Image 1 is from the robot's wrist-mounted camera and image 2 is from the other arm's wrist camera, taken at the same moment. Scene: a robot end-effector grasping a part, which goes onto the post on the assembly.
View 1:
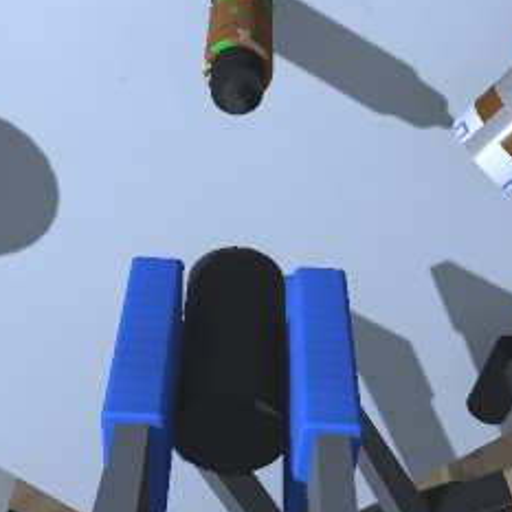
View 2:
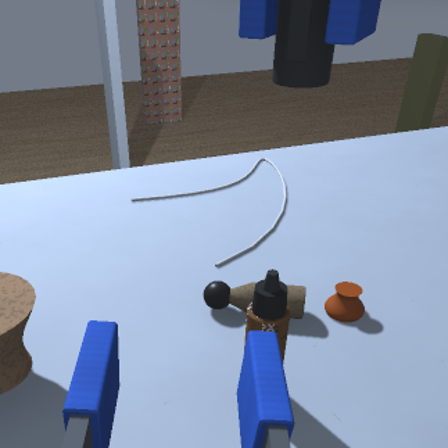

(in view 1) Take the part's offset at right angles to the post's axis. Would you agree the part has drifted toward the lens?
Yes
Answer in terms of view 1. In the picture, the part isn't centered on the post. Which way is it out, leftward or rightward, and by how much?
Rightward, 1.8 mm
